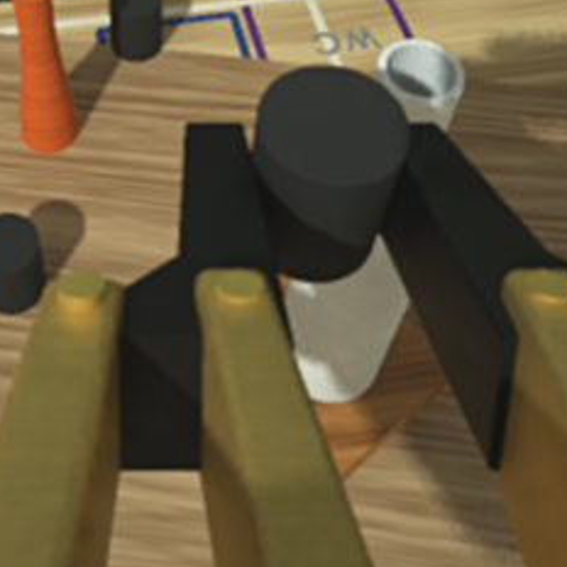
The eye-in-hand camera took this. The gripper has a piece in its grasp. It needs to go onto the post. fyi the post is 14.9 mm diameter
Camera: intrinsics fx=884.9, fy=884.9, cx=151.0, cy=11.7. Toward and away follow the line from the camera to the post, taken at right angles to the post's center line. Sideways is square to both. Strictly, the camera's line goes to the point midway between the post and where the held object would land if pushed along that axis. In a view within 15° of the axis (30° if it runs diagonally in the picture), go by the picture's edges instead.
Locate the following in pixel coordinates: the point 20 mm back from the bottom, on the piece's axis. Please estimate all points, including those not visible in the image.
(327, 142)
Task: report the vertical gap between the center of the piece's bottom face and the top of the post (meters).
0.0022 m
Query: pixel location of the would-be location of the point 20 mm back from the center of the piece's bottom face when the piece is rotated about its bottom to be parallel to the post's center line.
(327, 143)
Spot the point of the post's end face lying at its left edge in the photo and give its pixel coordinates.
(378, 57)
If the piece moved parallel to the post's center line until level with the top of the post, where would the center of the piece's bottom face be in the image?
(306, 231)
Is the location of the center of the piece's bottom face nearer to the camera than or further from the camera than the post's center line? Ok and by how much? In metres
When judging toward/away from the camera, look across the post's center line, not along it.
nearer, 0.0382 m
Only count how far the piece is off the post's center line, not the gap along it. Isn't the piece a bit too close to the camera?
Yes
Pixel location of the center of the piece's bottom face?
(308, 223)
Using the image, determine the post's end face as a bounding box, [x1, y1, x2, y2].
[378, 38, 465, 103]
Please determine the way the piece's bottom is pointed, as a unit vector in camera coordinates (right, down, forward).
[0.00, 0.70, 0.71]
